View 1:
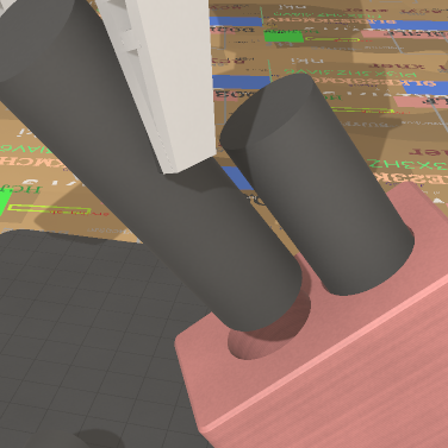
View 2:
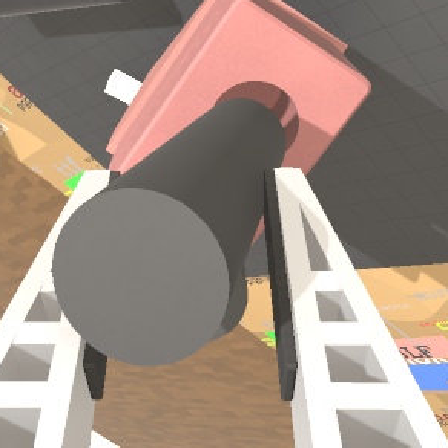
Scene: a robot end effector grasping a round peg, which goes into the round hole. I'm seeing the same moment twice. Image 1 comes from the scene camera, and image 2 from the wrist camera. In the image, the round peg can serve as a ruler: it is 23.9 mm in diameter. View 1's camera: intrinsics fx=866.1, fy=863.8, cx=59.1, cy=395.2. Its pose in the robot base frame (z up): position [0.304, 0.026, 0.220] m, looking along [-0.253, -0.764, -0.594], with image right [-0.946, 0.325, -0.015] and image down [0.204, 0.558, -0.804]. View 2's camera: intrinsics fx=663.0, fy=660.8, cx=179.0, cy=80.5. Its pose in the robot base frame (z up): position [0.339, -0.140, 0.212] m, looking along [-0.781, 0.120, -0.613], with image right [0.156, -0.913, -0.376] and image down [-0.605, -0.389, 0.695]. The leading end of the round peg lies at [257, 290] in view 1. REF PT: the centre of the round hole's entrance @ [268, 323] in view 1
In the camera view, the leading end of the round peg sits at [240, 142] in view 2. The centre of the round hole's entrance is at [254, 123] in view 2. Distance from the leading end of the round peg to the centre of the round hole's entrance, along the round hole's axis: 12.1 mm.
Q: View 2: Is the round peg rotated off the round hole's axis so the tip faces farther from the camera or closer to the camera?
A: farther
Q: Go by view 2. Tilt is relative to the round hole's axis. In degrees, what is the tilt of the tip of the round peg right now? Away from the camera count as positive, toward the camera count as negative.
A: +10°
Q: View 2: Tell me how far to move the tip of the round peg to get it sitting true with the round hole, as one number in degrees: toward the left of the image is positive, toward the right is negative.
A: 9°
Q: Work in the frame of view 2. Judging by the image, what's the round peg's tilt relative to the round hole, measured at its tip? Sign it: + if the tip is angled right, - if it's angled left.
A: 9°
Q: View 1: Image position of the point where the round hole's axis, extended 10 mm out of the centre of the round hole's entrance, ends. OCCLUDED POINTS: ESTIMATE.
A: [247, 298]
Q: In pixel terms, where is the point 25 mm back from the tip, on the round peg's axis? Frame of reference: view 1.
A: [208, 235]
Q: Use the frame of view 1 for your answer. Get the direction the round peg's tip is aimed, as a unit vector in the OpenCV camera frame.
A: [0.62, 0.44, 0.66]
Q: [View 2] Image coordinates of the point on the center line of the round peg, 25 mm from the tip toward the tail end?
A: [225, 163]
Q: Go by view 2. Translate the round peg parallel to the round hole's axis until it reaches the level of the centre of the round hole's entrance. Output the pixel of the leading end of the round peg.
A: [238, 128]
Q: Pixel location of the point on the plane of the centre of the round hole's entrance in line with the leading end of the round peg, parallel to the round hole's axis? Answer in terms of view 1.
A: [282, 320]
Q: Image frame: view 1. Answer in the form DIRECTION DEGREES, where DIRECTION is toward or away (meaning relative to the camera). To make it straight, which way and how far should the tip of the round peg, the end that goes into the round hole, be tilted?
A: toward 14
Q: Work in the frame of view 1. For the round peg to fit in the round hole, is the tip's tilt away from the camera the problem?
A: Yes
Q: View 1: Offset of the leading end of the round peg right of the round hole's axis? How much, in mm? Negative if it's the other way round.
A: +3
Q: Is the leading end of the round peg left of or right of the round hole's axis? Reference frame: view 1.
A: right
